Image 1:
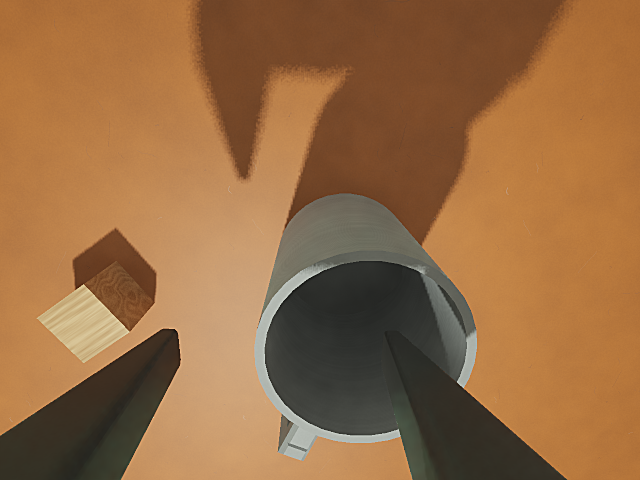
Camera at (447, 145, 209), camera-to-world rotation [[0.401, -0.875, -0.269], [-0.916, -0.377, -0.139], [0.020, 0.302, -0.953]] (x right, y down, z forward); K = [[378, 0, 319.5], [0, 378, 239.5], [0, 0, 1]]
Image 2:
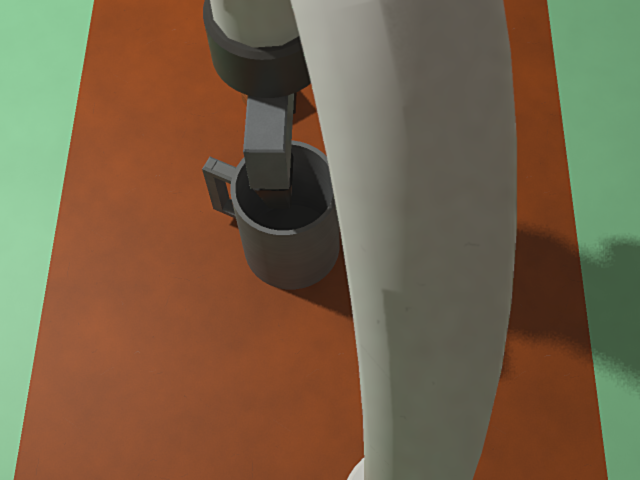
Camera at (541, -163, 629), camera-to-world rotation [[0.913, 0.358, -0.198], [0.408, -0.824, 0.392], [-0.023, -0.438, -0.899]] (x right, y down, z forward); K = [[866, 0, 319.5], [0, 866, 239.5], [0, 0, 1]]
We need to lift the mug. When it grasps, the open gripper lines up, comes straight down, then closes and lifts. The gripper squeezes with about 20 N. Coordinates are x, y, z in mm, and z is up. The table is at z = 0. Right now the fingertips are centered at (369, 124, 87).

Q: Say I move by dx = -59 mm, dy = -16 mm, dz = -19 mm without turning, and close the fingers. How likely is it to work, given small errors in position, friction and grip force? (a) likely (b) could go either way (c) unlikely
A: b
